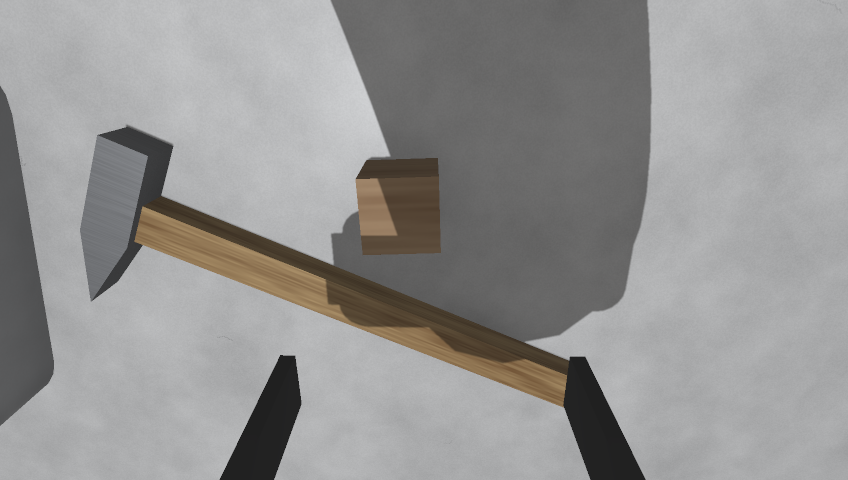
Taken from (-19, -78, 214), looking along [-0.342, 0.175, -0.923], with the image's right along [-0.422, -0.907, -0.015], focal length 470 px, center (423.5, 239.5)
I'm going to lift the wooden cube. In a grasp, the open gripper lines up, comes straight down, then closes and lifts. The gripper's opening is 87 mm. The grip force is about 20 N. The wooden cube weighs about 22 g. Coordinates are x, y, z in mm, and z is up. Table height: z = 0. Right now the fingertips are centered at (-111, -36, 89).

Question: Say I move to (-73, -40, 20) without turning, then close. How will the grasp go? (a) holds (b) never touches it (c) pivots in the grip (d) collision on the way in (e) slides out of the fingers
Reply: a

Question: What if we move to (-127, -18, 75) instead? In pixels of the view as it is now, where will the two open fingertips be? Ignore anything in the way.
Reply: (289, 400) and (522, 402)

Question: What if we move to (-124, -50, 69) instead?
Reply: (362, 357) and (598, 358)

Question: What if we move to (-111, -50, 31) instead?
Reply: (360, 280) and (559, 280)
